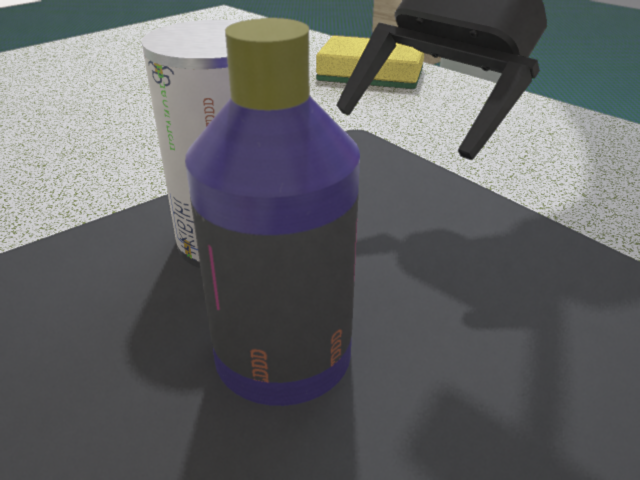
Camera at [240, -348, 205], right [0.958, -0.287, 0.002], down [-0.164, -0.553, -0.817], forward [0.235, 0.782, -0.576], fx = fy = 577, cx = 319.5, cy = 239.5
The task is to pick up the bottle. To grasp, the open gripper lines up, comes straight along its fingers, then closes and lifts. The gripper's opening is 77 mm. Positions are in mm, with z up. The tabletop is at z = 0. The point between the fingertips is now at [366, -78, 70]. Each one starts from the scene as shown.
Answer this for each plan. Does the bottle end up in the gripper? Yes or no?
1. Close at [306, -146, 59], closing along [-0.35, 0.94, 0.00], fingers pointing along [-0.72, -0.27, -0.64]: No
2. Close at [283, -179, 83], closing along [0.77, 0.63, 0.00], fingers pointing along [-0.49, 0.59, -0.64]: No
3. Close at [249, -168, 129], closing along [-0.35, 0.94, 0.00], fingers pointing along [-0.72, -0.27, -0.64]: Yes
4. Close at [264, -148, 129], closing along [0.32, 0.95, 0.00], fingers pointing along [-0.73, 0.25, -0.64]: Yes
